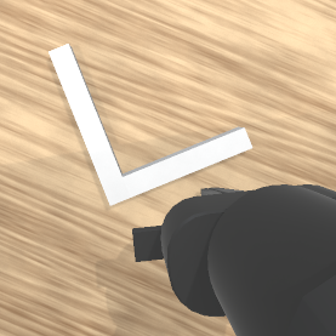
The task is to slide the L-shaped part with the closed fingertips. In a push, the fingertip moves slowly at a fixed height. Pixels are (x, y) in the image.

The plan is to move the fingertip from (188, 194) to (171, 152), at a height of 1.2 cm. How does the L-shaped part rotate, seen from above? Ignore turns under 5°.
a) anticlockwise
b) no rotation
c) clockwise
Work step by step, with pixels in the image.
In the image, it goes mostly up.
The center of mass is at (132, 140).
The push's line passes right of the center of mass.
Pushing up, right of the center of mass, turns it counterclockwise.
Answer: a
